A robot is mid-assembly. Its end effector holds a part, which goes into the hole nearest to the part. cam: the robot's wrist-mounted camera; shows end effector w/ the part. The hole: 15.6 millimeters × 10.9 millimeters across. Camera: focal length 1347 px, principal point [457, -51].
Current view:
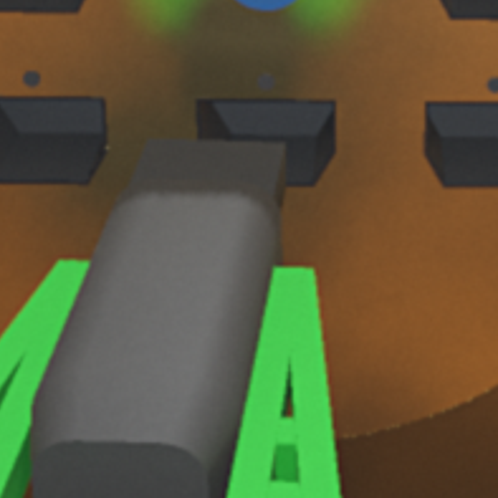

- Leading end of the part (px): [218, 180]
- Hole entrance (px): [266, 143]
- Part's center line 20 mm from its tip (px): [185, 288]
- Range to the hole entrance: 16.5 cm
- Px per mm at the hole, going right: 8.4
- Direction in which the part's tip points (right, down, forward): [-0.01, -0.37, 0.93]
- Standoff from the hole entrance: 11.5 mm
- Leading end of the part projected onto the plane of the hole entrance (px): [228, 130]
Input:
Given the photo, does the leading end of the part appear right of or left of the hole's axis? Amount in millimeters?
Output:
4.7 mm left
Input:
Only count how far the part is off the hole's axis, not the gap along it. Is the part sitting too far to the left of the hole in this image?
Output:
Yes
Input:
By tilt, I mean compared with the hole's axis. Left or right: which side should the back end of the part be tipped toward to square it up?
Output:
Right
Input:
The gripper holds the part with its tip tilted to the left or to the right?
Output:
The tip is tilted to the right.
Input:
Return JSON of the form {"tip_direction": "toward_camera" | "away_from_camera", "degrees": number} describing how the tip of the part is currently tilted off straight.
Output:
{"tip_direction": "toward_camera", "degrees": 2}
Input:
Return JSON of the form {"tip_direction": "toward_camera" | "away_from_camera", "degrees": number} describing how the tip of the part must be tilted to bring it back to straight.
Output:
{"tip_direction": "away_from_camera", "degrees": 2}
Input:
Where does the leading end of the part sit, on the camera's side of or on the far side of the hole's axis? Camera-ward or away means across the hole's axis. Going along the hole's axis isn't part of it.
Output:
Camera's side
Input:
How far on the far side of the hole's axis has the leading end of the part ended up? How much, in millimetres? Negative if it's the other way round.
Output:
-0.8
